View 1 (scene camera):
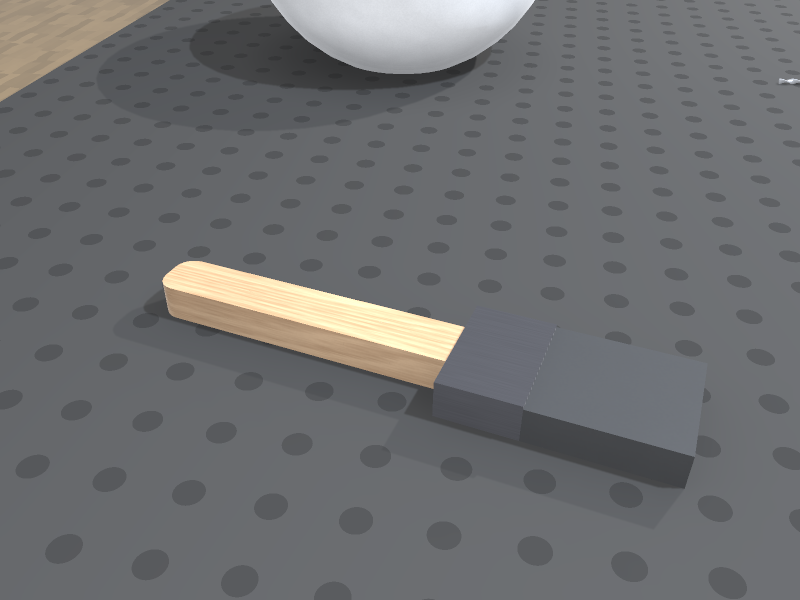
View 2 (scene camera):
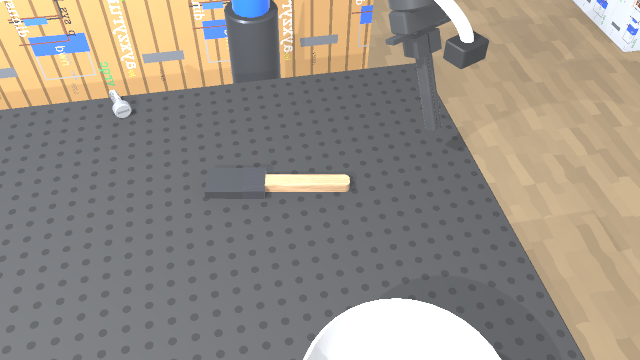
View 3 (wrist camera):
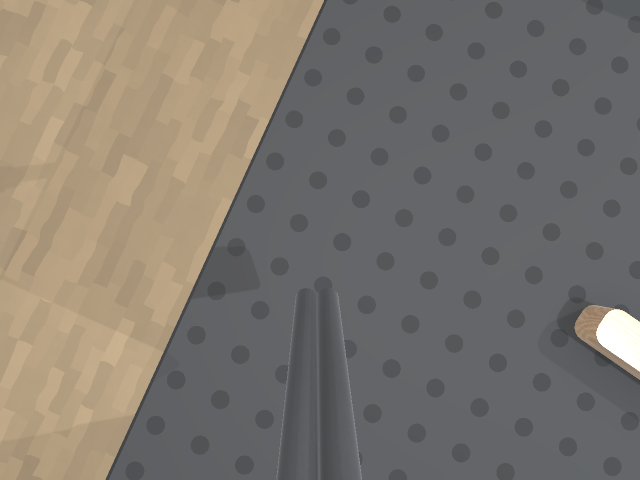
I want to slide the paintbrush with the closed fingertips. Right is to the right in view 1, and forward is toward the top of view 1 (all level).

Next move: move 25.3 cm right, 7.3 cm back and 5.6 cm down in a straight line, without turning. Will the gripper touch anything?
Yes.
